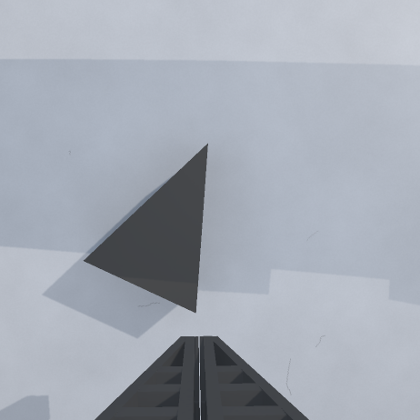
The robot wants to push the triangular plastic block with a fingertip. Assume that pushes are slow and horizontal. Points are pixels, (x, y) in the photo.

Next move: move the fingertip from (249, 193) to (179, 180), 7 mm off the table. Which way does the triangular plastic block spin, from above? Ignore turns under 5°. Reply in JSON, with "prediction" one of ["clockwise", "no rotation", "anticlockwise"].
{"prediction": "anticlockwise"}
